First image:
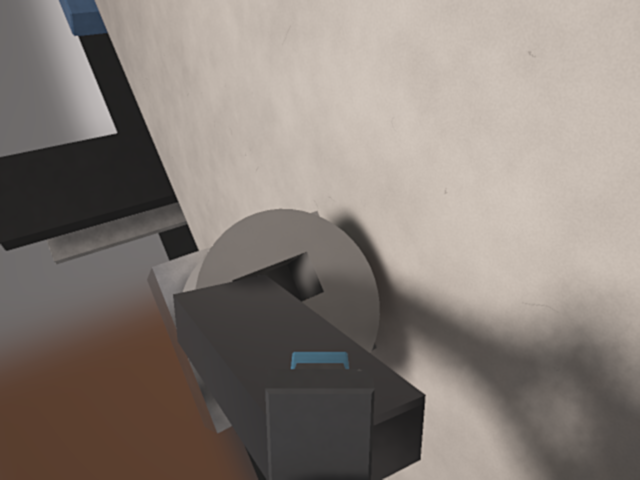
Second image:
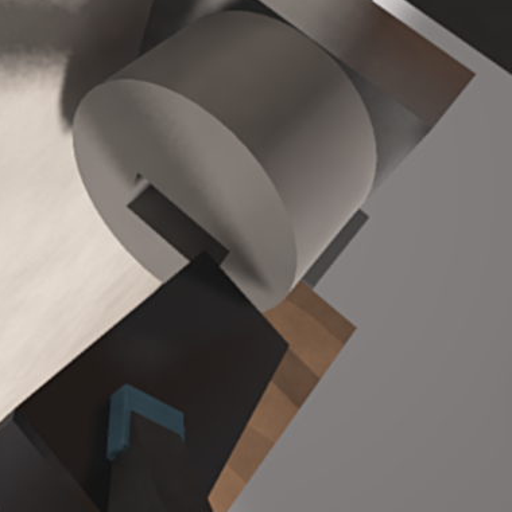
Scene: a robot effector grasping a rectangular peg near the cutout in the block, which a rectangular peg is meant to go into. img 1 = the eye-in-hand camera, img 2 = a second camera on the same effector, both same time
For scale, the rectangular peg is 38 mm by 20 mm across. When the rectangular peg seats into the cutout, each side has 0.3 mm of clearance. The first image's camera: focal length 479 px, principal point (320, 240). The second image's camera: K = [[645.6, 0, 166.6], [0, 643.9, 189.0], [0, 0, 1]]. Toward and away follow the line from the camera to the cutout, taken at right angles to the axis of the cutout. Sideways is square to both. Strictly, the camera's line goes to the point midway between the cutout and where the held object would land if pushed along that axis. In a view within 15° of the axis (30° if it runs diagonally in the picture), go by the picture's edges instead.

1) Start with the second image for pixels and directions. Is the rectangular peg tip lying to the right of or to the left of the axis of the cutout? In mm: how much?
Right, 30.4 mm
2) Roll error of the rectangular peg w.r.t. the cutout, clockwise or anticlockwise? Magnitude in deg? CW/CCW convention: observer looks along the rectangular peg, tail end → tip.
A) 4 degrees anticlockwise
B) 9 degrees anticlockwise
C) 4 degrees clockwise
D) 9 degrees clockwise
D
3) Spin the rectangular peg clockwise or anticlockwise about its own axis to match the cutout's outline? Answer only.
Anticlockwise
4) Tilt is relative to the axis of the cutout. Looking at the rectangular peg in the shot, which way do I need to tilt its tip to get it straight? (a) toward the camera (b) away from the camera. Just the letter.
a
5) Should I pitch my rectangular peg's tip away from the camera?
No.
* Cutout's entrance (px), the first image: (279, 286)
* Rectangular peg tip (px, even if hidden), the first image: (221, 305)
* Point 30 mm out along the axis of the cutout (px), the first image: (303, 273)
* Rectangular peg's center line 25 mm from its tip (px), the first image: (246, 331)
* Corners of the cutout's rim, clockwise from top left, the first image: (232, 280), (306, 251), (324, 291), (250, 324)
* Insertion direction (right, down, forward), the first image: [-0.39, 0.26, 0.88]
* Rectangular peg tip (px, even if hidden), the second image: (225, 313)
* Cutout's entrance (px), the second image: (174, 227)
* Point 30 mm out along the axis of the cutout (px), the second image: (113, 285)
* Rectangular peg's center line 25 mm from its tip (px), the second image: (196, 347)
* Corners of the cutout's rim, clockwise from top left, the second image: (137, 172), (230, 251), (210, 280), (125, 206)
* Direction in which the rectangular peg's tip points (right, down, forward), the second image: [0.39, -0.20, 0.90]
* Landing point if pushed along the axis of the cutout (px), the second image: (245, 291)
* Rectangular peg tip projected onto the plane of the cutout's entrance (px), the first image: (216, 309)
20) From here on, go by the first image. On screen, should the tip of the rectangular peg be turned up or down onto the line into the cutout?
down
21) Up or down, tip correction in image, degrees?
Down 31°
